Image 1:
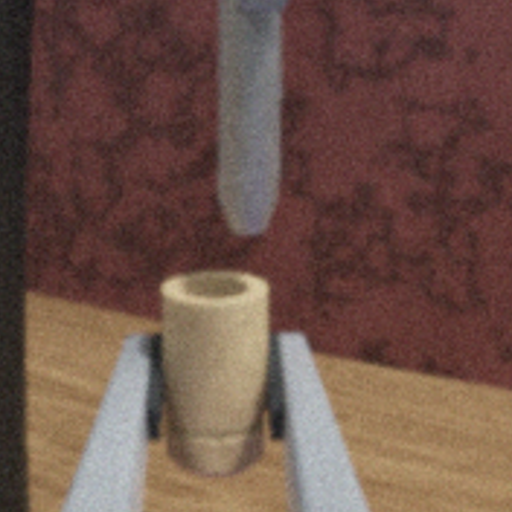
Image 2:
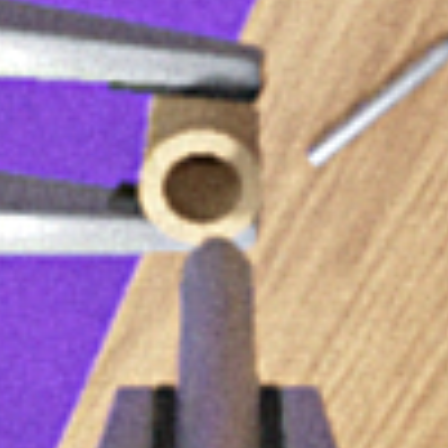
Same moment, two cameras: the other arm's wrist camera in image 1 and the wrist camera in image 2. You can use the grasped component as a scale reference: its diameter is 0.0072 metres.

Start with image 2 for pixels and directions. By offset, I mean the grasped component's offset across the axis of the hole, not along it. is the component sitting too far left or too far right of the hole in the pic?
too far right

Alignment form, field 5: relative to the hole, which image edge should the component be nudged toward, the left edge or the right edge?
Left edge

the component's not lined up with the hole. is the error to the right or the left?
to the right

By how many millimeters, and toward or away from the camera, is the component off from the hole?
4.0 mm away from the camera.

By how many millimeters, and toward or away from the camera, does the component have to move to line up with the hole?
4.0 mm toward the camera.
